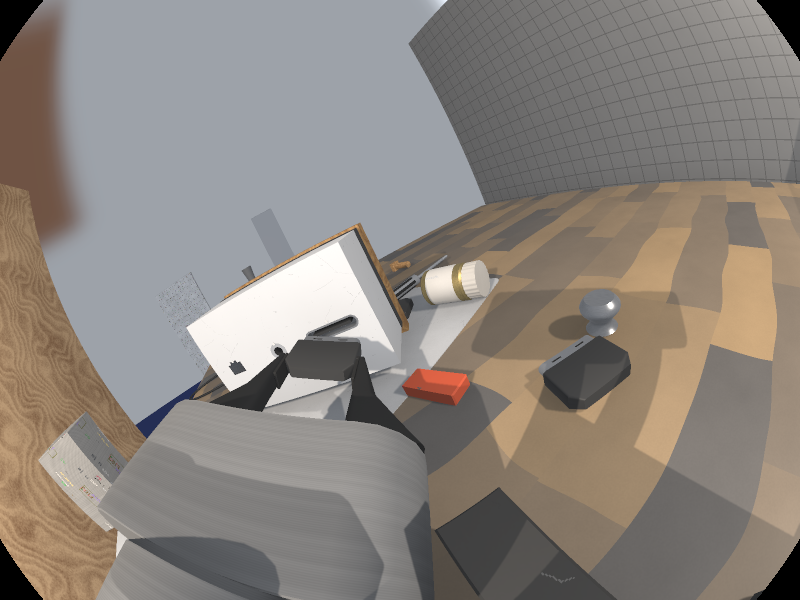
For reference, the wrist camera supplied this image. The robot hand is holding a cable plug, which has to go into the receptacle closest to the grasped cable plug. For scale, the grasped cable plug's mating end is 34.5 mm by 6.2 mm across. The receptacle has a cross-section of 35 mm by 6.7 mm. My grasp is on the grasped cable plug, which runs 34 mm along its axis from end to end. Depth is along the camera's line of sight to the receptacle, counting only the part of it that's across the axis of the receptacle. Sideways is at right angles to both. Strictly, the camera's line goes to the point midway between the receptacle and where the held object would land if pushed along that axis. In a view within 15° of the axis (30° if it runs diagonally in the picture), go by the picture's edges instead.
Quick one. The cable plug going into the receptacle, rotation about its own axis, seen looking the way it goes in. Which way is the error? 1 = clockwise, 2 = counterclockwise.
1
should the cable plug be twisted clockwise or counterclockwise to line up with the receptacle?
counterclockwise
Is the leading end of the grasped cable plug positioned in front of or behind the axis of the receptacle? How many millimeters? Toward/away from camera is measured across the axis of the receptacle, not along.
behind, 2.8 mm
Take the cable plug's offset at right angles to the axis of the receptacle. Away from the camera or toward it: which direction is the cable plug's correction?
Toward the camera.
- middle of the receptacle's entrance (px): (331, 329)
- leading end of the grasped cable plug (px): (332, 341)
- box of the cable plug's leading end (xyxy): [304, 335, 360, 346]
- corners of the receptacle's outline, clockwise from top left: (306, 334), (353, 315), (358, 324), (311, 343)
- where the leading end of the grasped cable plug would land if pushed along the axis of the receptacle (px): (334, 335)
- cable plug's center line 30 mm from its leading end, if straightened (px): (319, 369)
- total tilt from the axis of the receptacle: 1 degree
